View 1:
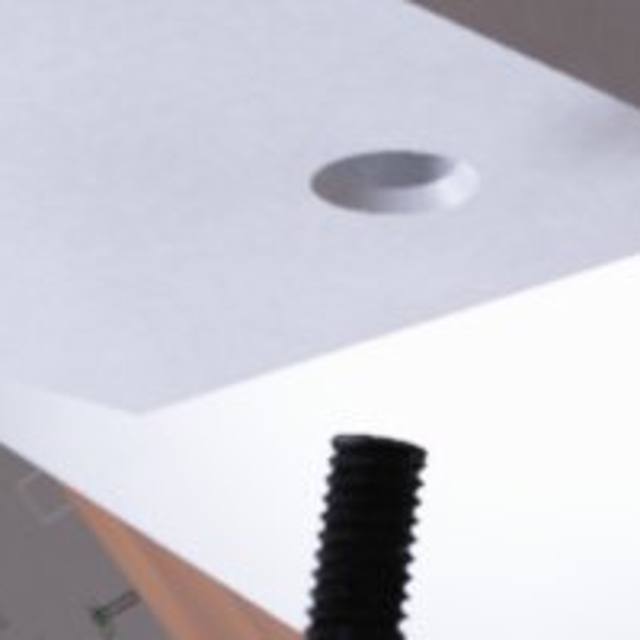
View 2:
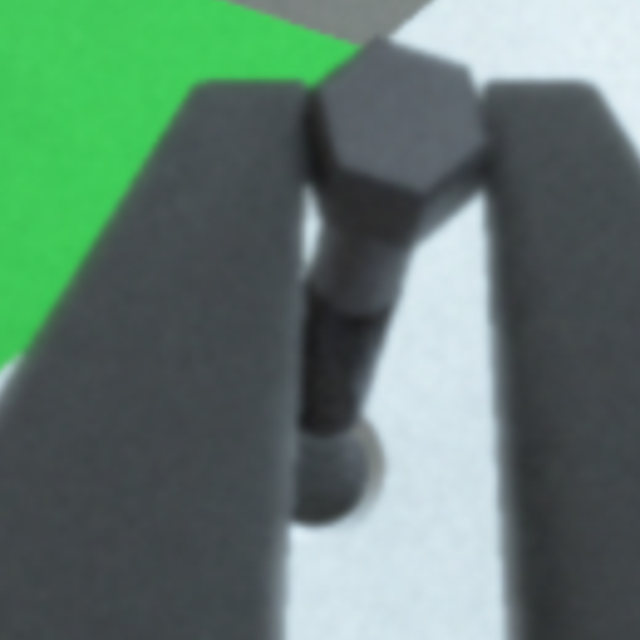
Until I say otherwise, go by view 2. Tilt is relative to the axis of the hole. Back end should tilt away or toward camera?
toward

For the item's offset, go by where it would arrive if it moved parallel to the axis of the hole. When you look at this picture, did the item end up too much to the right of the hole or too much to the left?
right

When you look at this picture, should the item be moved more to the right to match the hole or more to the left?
left

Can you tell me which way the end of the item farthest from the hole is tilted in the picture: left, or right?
Right

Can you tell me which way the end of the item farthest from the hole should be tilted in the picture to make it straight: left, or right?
Left

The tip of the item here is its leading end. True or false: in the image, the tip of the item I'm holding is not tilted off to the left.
False
